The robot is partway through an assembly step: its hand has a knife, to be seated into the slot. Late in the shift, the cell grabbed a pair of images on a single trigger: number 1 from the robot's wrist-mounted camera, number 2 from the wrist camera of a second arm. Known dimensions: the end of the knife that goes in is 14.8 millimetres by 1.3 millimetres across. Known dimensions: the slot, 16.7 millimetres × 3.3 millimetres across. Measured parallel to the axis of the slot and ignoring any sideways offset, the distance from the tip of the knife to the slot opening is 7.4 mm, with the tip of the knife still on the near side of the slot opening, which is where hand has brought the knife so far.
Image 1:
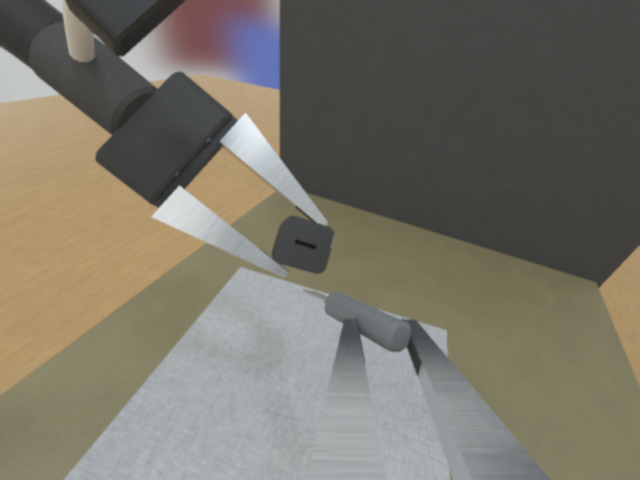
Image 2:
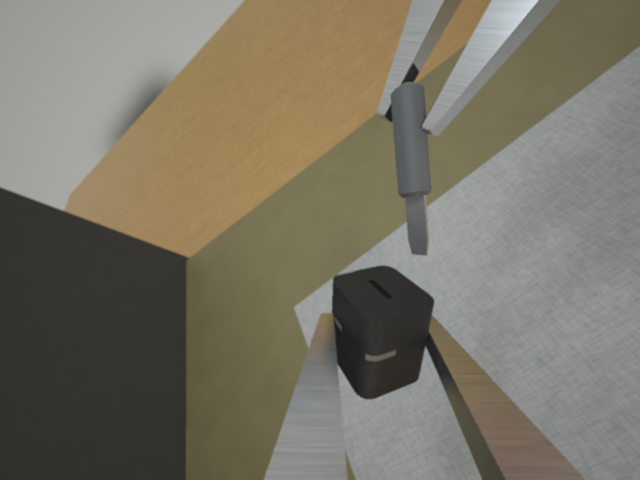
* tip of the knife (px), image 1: [309, 290]
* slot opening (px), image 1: [305, 244]
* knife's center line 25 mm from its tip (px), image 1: [328, 300]
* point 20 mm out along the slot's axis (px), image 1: [310, 244]
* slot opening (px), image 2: [380, 288]
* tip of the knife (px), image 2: [419, 254]
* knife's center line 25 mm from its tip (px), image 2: [415, 208]
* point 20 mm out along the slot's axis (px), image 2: [384, 251]
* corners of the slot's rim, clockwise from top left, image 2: [367, 281], [373, 279], [393, 297], [387, 299]
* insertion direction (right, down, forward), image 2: [-0.01, 0.92, 0.40]
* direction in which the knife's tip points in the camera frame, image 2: [0.10, 0.99, 0.07]
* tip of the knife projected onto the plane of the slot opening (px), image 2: [417, 266]
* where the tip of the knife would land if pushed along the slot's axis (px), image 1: [307, 289]
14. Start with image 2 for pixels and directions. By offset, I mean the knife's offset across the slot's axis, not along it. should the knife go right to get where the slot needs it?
no
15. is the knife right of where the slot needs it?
yes
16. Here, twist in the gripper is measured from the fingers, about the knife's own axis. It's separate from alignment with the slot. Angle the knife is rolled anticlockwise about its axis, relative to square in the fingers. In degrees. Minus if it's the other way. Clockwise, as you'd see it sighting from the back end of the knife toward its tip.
-17
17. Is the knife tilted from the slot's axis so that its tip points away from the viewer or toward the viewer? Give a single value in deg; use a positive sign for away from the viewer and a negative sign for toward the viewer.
-17
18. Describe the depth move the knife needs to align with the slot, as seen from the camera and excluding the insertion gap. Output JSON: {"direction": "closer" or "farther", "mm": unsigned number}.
{"direction": "closer", "mm": 29.0}
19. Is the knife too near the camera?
No
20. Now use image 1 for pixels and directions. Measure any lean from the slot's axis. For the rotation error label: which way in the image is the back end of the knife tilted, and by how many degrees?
Right, 19°
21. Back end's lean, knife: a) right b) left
a
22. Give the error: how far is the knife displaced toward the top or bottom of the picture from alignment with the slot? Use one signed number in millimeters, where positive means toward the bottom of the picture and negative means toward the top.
+33.4 mm
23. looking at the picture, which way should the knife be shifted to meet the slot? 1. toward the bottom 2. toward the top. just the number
2
